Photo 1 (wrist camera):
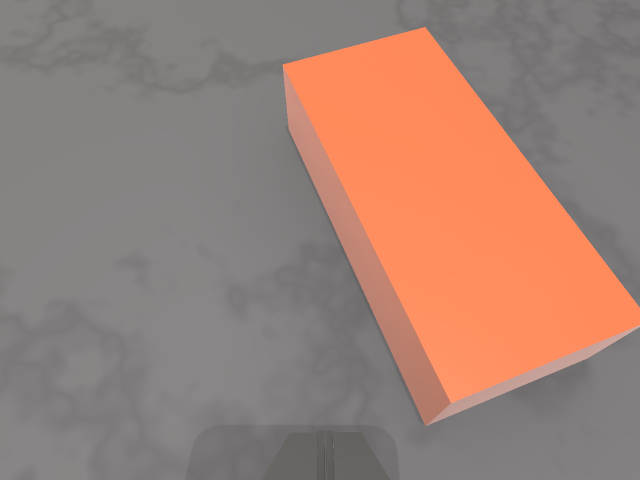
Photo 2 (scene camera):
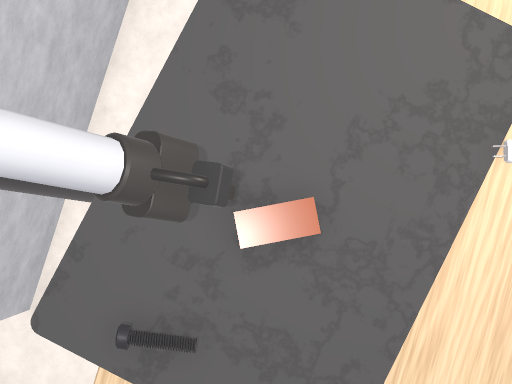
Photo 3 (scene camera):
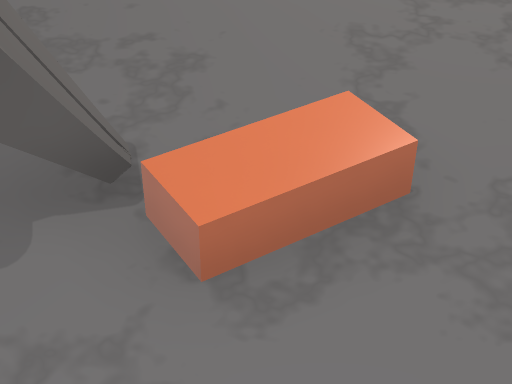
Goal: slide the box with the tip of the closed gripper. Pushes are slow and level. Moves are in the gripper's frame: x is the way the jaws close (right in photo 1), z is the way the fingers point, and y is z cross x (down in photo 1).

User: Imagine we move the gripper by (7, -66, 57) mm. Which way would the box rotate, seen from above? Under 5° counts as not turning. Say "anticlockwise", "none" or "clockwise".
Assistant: clockwise

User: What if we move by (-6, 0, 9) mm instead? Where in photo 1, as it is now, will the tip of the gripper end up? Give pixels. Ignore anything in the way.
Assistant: (299, 432)
